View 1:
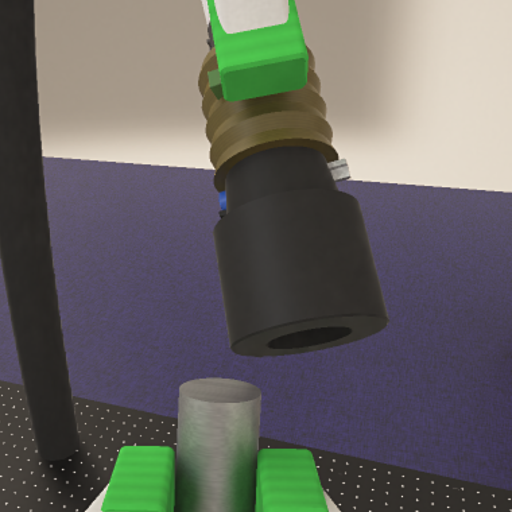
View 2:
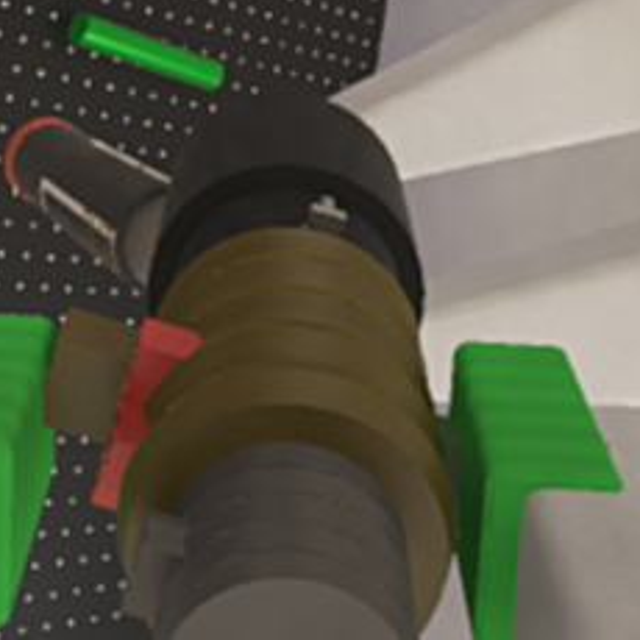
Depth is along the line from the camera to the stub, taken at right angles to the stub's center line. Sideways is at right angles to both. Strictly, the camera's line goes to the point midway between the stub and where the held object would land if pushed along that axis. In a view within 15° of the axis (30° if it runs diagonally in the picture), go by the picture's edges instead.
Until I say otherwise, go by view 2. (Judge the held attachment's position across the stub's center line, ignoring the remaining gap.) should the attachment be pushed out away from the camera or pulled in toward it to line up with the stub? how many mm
pushed out away from the camera, 8.3 mm
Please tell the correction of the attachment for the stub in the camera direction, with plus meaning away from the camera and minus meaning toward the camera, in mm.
+8.3 mm
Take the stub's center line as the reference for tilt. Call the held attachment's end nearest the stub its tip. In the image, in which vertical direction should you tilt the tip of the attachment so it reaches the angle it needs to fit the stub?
Down
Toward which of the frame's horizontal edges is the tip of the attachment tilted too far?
Toward the top edge
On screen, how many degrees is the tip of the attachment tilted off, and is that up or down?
23°, up
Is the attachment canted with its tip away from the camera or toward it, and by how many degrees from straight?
Tip away from the camera, 14°
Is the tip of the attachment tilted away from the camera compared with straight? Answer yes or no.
yes
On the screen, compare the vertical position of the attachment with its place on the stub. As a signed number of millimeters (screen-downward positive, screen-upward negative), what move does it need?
+10.2 mm
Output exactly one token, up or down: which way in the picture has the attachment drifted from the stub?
up
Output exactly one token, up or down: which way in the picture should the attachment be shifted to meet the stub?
down
